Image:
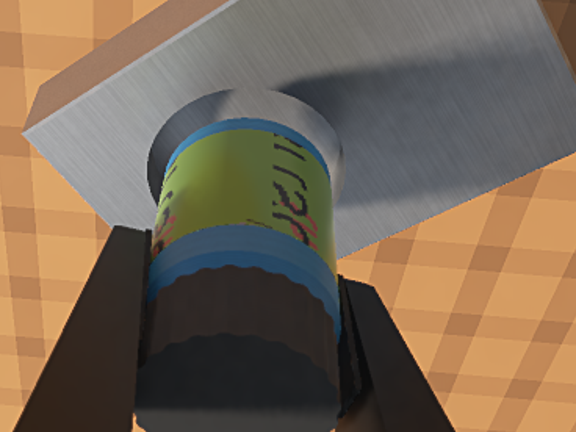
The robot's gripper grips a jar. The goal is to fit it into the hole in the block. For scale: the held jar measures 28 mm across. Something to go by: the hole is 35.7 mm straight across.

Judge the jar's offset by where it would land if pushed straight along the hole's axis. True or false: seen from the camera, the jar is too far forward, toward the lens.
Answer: True
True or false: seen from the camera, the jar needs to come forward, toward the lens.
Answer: False
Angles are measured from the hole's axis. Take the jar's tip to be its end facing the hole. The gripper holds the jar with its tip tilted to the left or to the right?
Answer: The tip is tilted to the right.
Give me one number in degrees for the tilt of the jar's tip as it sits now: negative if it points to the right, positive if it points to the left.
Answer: -2°
